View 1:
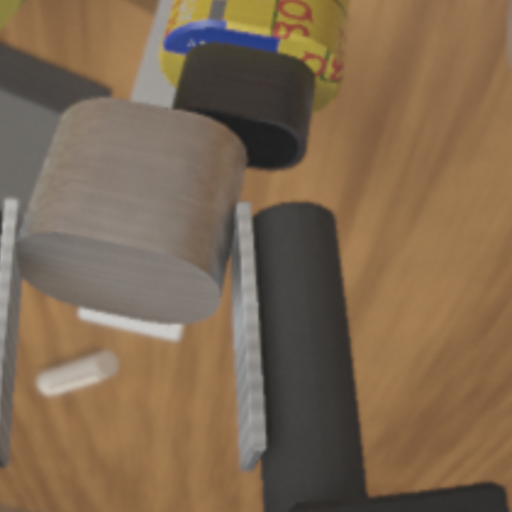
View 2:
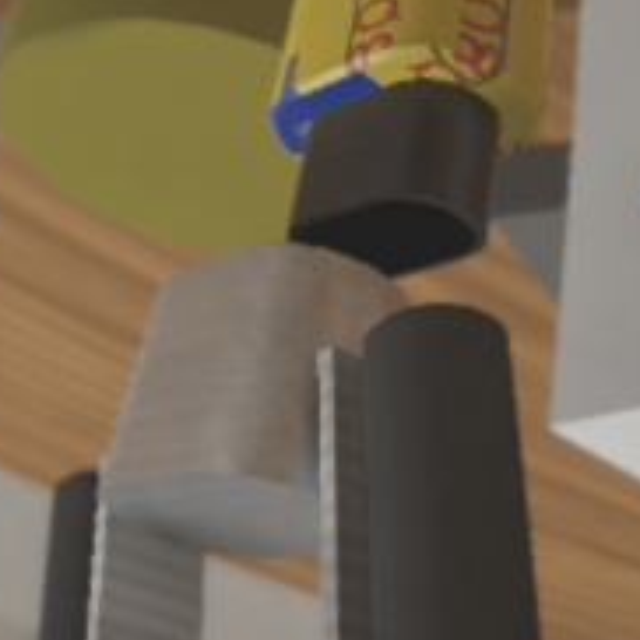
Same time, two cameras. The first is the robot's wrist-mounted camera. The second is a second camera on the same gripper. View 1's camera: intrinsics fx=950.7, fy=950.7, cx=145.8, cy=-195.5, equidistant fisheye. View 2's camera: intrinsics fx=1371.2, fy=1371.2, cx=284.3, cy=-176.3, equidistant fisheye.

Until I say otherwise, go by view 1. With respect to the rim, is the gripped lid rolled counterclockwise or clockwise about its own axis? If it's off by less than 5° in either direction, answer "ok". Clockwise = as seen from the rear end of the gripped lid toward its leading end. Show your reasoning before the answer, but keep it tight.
Across its leading end, its midline runs from [60, 128] to [246, 163]
Matched to the rim, that would run from [60, 127] to [246, 165]
So it's rolled about 1° counterclockwise
So: ok

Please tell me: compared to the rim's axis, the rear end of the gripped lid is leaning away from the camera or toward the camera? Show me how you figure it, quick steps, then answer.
Leading end at [152, 147]
10 mm back along its center line: [133, 216]
If it were straight, that would be at [132, 219]
The difference has a component of 2.4 px toward the camera
At about 4.43 px/mm, that's 2.4 / 4.43 = 0.5 mm
Its rear end leans asin(0.5 / 10) = 3° that way, so its leading end points away from the camera
So: toward

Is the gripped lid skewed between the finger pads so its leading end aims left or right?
right

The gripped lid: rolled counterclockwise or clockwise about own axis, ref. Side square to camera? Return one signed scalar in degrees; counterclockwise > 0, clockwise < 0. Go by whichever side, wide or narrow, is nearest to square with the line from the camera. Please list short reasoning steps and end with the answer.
Across its leading end, its midline runs from [60, 128] to [246, 163]
Square to the camera, that would run from [60, 121] to [244, 170]
So it's rolled about 7° counterclockwise
So: +7
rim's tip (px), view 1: [236, 140]
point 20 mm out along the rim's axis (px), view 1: [204, 289]
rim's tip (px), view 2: [385, 241]
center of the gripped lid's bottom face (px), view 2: [285, 303]
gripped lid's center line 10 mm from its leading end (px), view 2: [256, 416]
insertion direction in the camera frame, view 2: [0.18, -0.70, 0.69]
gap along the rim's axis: 3.7 mm
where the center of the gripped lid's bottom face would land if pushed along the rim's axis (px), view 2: [293, 262]
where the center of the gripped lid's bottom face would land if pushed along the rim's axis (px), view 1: [159, 122]

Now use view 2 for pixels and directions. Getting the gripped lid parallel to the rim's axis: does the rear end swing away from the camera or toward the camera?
away

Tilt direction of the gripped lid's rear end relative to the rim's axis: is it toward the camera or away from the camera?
toward
